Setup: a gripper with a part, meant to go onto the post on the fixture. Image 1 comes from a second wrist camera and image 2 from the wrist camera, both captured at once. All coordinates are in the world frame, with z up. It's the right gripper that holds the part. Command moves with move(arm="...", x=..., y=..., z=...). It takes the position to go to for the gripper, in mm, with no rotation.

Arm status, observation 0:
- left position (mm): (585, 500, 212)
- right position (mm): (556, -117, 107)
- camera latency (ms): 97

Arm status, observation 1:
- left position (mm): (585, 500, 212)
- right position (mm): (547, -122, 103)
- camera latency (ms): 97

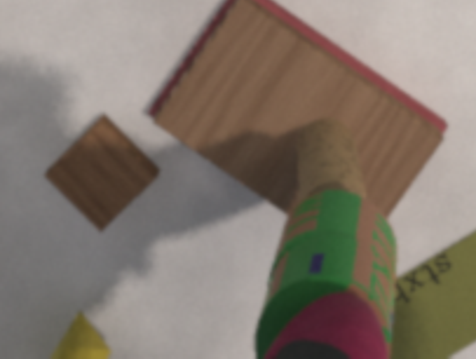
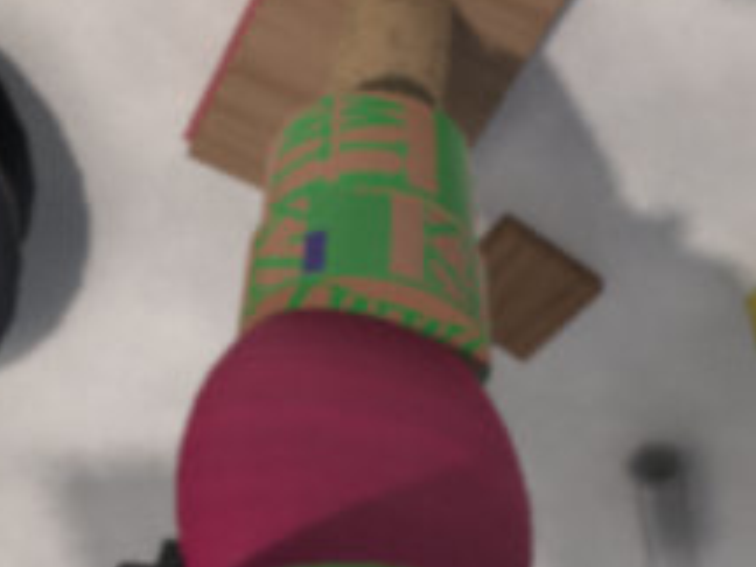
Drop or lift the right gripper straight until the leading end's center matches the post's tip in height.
move(arm="right", x=547, y=-122, z=93)
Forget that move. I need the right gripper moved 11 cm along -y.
move(arm="right", x=547, y=-232, z=103)
